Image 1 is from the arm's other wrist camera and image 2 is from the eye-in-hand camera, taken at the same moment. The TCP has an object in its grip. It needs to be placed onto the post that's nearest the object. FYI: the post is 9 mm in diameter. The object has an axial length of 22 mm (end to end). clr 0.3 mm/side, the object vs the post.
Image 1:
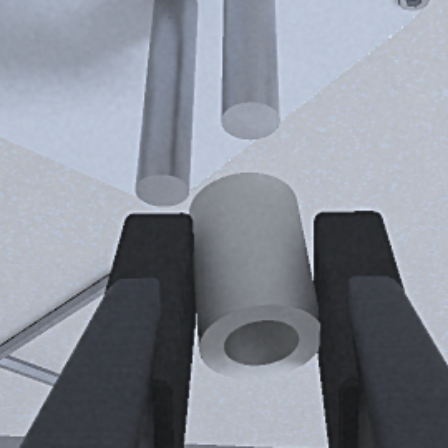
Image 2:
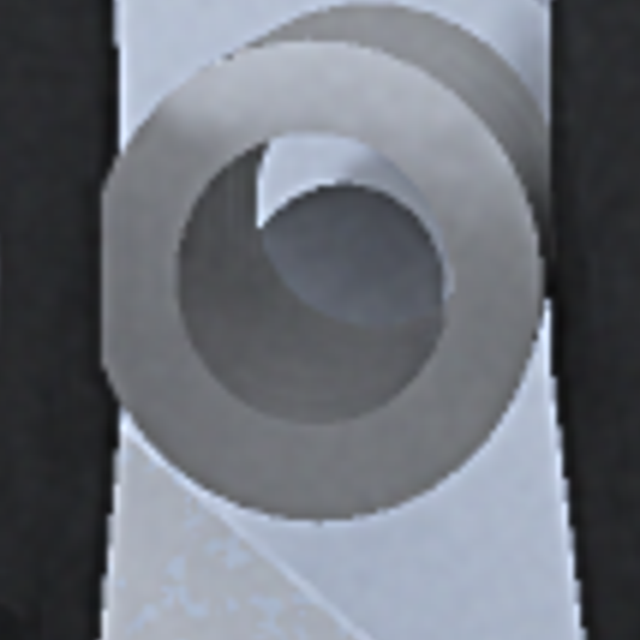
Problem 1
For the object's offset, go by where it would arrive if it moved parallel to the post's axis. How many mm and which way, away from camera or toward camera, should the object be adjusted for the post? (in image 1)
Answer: 3.7 mm toward the camera.

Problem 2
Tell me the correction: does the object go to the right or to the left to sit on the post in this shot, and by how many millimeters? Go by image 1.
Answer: To the right, 1.2 millimeters

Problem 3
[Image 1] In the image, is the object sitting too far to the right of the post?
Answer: No

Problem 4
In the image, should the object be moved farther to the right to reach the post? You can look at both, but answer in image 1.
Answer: Yes

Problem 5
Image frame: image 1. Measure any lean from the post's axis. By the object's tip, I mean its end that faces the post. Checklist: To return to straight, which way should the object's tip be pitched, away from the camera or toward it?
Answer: The tip should be pitched 7° toward the camera.

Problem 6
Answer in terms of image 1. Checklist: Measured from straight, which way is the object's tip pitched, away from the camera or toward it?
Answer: The tip is pitched 7° away from the camera.

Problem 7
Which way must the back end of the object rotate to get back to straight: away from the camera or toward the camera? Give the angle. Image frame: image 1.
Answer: Away from the camera, 7°

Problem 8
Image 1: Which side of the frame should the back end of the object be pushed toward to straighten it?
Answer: Left
